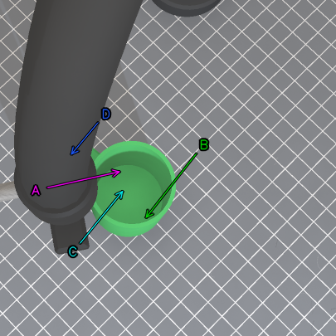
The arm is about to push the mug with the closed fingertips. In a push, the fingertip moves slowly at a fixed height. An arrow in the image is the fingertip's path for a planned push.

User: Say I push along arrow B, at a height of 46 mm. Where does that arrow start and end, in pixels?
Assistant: From (196, 153) to (146, 217)

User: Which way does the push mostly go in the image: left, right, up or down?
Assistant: down

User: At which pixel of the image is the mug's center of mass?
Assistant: (124, 189)

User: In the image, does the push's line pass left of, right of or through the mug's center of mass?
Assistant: Right of it

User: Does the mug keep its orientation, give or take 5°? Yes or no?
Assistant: No
